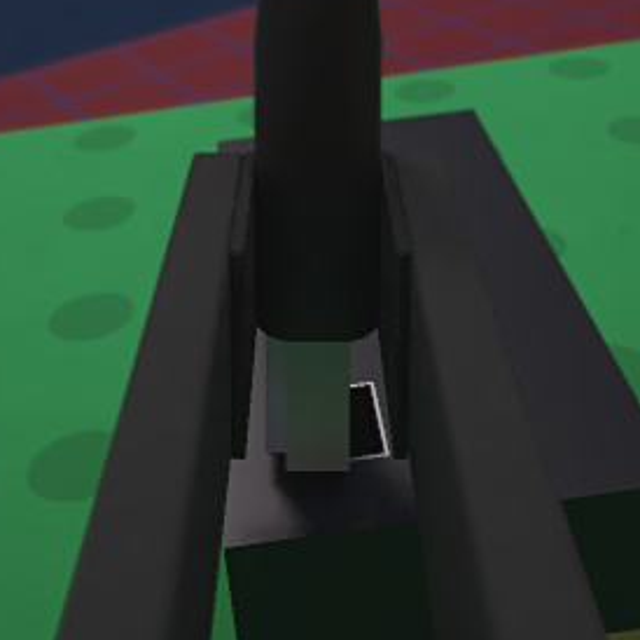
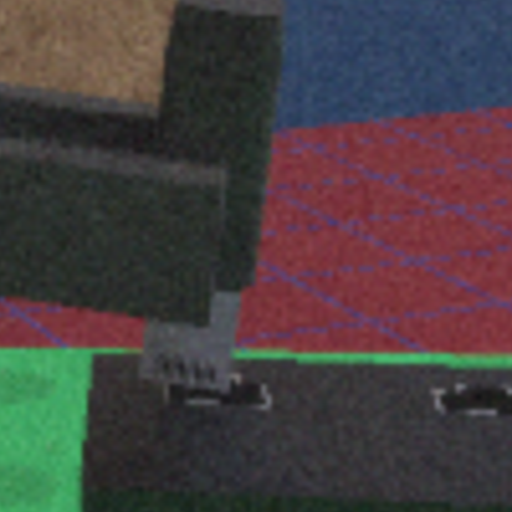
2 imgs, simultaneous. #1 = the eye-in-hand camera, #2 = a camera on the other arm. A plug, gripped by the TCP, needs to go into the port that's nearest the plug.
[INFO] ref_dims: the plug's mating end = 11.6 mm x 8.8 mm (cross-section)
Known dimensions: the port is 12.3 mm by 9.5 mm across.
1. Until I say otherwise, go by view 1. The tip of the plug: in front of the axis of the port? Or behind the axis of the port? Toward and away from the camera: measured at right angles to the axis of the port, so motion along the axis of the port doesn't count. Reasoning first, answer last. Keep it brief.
View 1: tip at x=317, y=441, port at x=345, y=422
View 2: tip at x=185, y=375, port at x=216, y=393
Let g be the gap along the axis, d the offset away from view 1's camera, and s the offset to the right in view 1
s ≈ -3.4 mm
In view 1 it looks -1.6 mm out along the axis: 0.8 g + 0.6 d + 0.01 s = -1.6
In view 2 it looks -4.0 mm across the axis (right is positive): 1.0 d = -4.0
Solving: g = 1.0 mm, d = -4.0 mm
Final answer: In front
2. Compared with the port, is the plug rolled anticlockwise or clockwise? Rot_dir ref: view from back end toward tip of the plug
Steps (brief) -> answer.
Across its tip, its midline runs from x=276, y=441 to x=357, y=441
Matched to the port, that would run from x=276, y=443 to x=357, y=439
So it's rolled about 4° clockwise
Final answer: Clockwise
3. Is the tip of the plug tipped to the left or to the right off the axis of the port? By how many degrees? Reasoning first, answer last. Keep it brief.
Tip at x=317, y=441
30 mm back along its center line: x=317, y=176
If it were straight, that would be at x=288, y=190
The difference has a component of 30.7 px to the right
At about 9.67 px/mm, that's 30.7 / 9.67 = 3.2 mm
Its back end leans asin(3.2 / 30) = 6° that way, so its tip points to the left
Final answer: 6° left
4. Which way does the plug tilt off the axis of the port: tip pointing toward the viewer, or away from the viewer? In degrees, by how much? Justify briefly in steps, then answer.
If it were straight, the plug would be seen about 53° from end-on
It's seen about 58° from end-on
Its back end leans 58 - 53 = 5° away from the viewer, so its tip points toward the viewer
Final answer: 5° toward
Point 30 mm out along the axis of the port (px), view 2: x=219, y=166
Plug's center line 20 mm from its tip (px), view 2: x=202, y=233
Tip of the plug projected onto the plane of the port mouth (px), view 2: x=185, y=382
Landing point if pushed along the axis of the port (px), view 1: x=317, y=449
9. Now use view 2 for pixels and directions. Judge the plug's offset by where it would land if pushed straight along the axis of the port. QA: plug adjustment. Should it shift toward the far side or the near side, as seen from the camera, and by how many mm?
Near side, 3.4 mm
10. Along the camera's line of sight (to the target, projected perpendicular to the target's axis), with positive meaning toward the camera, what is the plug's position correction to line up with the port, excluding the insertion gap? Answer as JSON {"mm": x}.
{"mm": 3.4}
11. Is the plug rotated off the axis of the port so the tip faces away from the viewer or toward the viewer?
Away
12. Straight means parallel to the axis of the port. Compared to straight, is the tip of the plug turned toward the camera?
No
